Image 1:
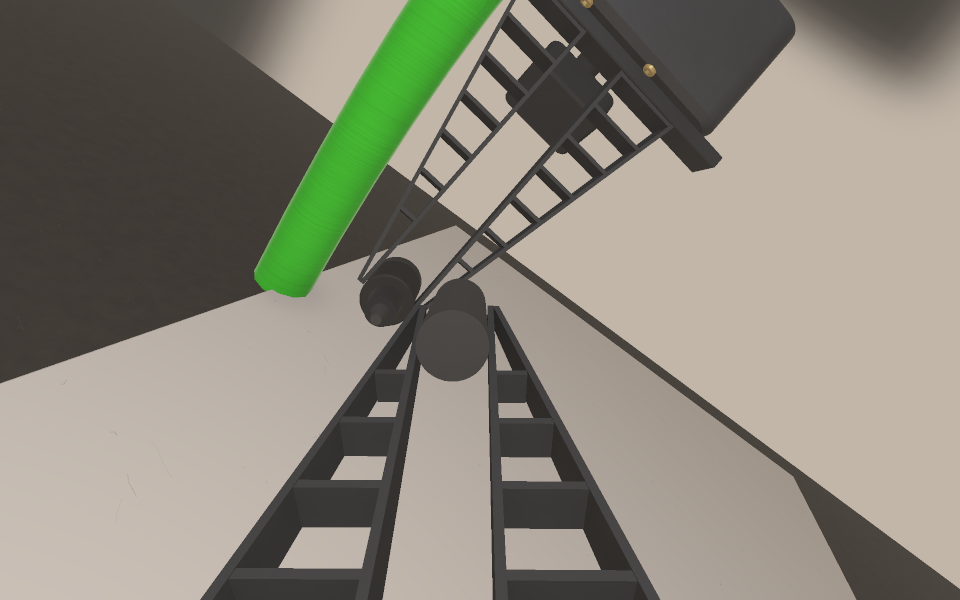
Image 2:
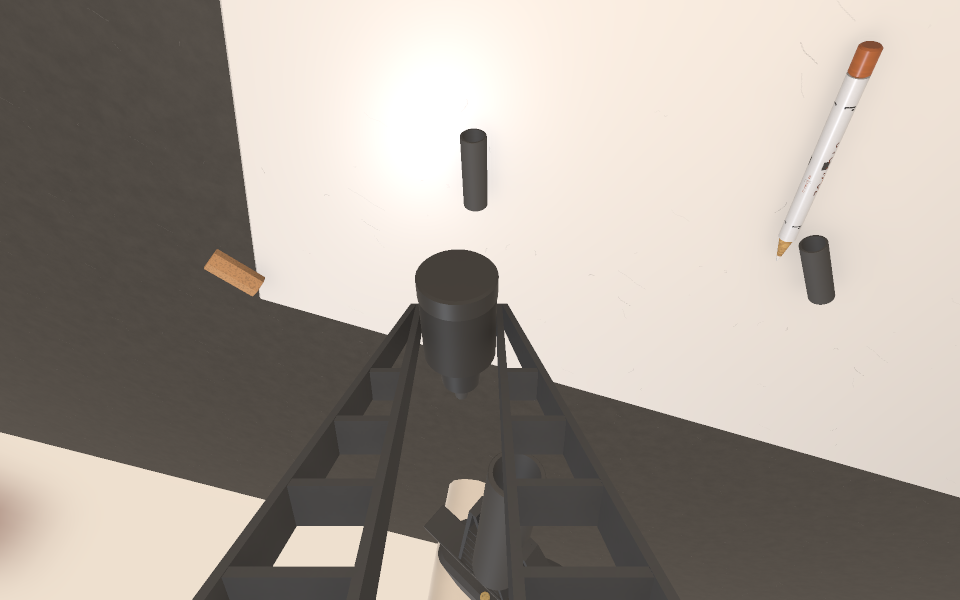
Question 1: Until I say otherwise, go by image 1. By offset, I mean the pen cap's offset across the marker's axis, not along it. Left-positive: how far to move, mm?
23.4 mm
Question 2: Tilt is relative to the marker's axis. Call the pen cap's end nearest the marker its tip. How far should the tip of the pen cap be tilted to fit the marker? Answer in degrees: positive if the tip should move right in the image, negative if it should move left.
-2.4°
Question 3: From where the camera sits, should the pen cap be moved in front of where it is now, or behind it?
behind
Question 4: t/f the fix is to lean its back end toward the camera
false
